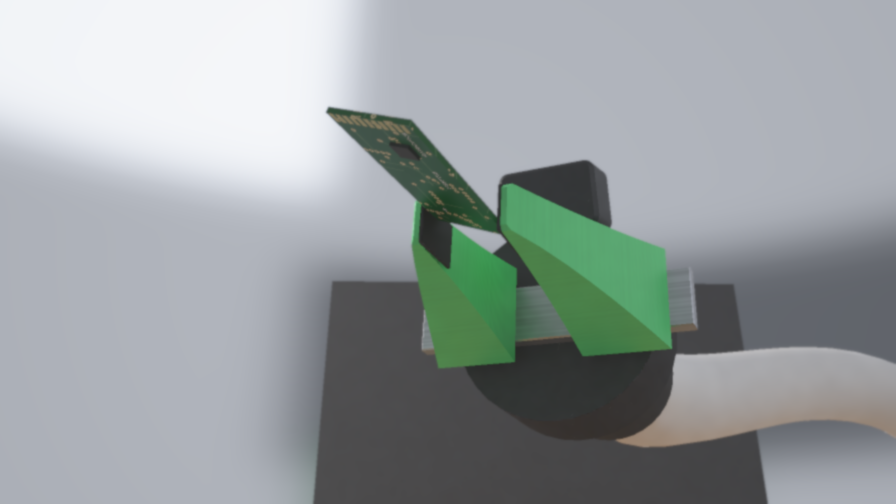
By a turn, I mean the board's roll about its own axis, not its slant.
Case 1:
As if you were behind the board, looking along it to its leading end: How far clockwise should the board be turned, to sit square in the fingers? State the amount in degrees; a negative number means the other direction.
21
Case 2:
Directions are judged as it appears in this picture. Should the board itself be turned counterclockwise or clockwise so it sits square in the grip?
Counterclockwise
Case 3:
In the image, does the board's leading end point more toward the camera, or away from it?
Toward
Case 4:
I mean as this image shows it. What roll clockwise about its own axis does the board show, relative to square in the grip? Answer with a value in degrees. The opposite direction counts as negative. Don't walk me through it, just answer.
21
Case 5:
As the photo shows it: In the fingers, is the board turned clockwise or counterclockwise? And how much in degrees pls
21° clockwise
